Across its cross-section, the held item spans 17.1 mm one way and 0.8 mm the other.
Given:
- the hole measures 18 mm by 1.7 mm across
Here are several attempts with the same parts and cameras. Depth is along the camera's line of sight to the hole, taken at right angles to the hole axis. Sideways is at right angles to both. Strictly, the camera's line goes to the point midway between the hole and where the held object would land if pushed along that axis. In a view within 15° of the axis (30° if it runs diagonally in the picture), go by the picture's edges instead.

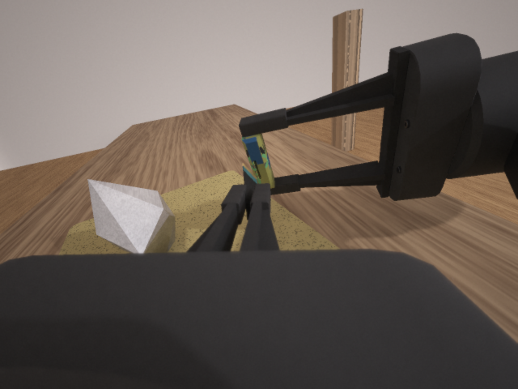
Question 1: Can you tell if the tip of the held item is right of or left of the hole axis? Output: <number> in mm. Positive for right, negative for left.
-6
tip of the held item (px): (249, 170)
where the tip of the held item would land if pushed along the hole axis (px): (249, 170)

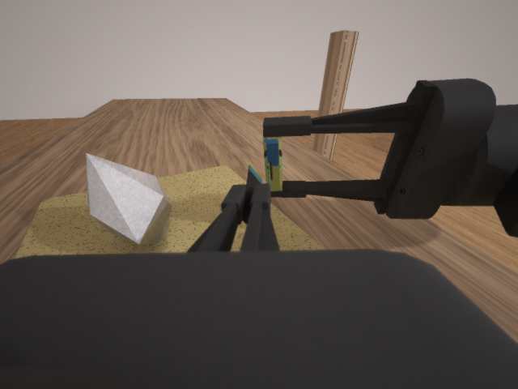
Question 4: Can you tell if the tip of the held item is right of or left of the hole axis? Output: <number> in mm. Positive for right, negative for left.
-12
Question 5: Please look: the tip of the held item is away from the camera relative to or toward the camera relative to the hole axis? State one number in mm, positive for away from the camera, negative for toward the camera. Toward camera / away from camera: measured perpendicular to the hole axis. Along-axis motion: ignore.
-2
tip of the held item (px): (256, 169)
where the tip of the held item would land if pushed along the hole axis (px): (256, 169)

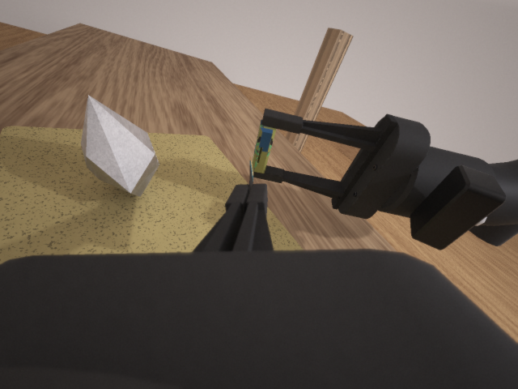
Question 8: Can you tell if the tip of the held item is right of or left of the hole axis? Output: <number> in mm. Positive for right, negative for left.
-6
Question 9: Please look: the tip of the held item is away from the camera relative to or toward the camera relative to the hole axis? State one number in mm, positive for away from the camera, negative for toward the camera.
-14
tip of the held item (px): (251, 165)
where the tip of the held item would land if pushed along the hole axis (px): (254, 142)

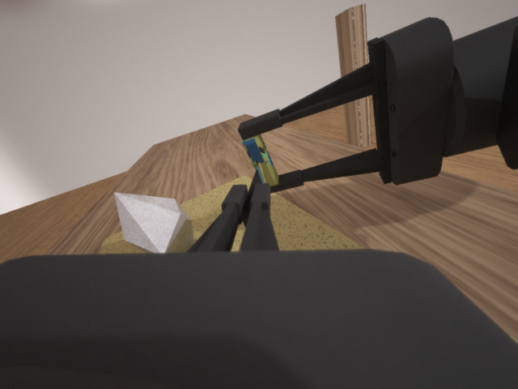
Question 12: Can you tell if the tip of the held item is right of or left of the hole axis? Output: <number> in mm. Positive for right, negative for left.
2
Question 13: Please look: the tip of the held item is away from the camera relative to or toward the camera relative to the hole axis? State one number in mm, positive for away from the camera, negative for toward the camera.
-6
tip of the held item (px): (262, 171)
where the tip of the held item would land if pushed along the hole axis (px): (262, 163)

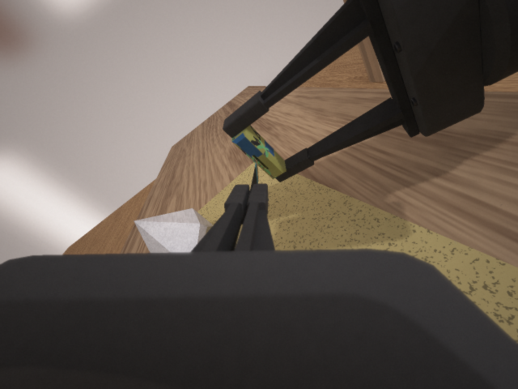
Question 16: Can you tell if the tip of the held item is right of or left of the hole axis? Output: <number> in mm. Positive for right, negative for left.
-3
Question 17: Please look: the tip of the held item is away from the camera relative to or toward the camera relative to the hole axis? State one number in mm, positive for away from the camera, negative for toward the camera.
5
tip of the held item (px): (257, 169)
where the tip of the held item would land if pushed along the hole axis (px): (257, 168)

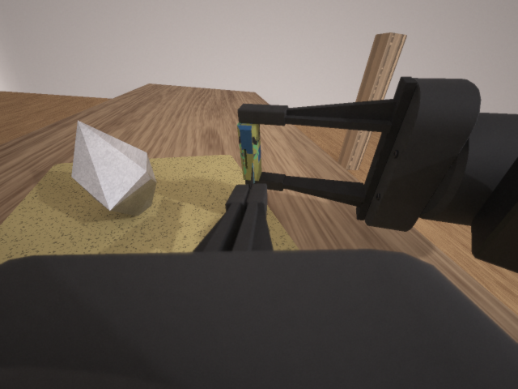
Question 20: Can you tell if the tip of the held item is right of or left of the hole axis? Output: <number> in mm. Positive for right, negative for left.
9
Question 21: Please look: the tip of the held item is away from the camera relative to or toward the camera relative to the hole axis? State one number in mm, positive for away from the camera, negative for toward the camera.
2
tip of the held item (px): (253, 169)
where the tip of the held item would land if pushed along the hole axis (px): (254, 166)

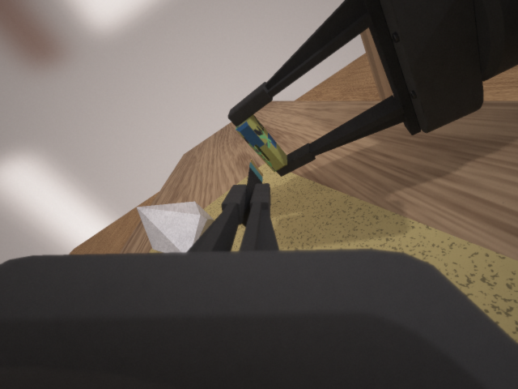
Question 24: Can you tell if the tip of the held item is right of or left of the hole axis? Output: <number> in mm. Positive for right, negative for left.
-4
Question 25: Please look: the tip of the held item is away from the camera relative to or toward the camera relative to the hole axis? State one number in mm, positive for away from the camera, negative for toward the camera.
7
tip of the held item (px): (256, 166)
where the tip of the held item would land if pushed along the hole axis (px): (257, 160)

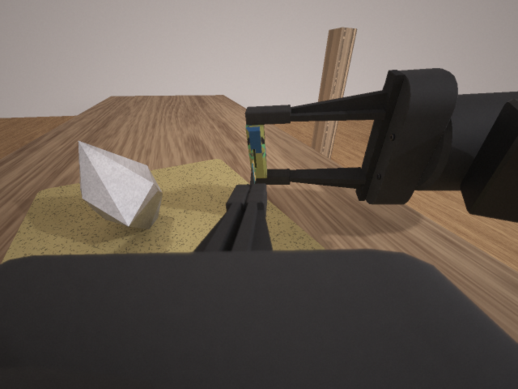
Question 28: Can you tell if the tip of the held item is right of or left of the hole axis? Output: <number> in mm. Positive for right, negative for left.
0
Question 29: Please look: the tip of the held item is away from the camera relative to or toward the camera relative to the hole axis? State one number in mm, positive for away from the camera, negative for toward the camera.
0
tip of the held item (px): (253, 169)
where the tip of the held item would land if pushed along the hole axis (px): (254, 159)
